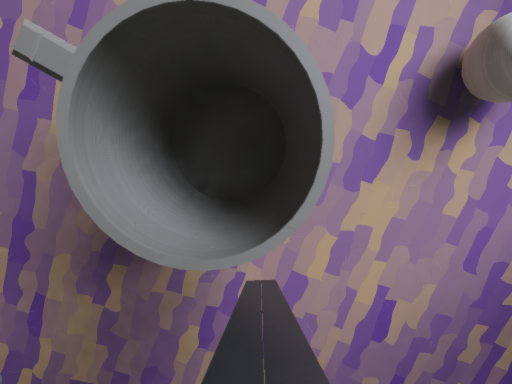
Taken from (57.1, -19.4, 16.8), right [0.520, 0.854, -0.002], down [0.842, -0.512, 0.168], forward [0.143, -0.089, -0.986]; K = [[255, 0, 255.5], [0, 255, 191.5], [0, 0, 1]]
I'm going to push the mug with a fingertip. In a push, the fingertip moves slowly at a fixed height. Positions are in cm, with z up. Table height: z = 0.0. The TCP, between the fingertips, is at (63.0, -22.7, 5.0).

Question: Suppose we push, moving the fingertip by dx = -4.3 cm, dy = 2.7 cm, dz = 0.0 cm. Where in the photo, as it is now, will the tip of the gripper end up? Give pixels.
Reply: (262, 185)

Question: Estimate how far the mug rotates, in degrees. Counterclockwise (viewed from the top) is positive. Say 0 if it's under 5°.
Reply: 9

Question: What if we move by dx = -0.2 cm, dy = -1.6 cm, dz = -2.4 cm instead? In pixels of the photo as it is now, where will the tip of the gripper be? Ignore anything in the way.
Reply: (235, 274)

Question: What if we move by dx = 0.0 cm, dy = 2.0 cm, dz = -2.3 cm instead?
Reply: (289, 249)

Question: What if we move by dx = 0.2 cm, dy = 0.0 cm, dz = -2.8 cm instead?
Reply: (261, 264)

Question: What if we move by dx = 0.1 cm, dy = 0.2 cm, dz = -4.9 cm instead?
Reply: (262, 247)

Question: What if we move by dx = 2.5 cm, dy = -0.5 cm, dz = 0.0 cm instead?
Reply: (278, 328)

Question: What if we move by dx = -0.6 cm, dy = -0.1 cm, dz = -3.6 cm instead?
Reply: (254, 248)
